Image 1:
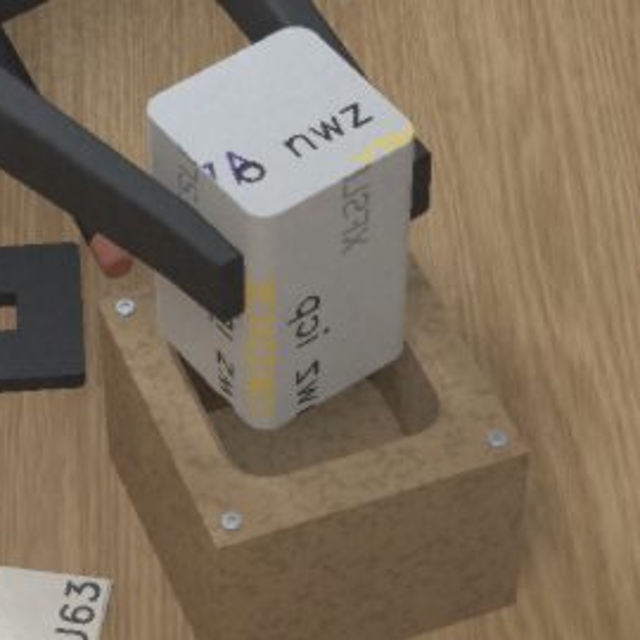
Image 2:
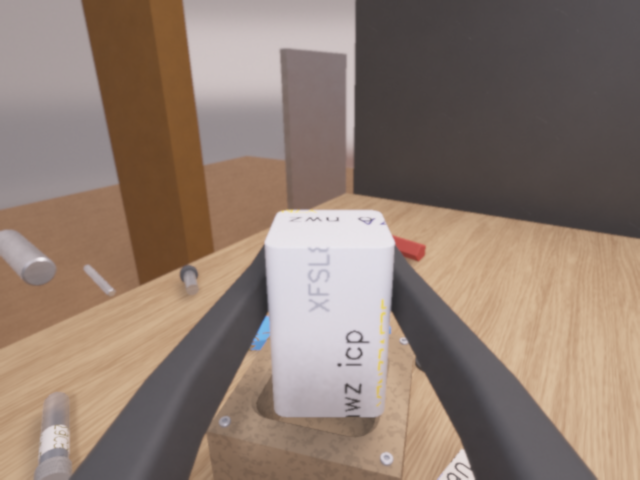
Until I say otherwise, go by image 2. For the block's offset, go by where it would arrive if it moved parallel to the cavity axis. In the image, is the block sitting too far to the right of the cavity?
Yes
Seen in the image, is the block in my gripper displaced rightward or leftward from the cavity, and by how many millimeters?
Rightward, 2.1 mm
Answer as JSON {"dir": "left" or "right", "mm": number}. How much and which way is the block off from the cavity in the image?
{"dir": "right", "mm": 2.1}
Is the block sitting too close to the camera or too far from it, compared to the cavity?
Too close
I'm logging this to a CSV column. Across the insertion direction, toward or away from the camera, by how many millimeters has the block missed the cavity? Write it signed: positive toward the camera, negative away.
7.6
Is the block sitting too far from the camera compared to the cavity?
No
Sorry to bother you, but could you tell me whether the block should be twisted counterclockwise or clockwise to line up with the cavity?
Clockwise
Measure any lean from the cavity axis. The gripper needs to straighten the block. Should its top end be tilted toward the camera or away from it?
toward
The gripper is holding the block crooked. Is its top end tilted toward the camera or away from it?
away
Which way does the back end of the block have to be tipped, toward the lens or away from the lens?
Toward the lens
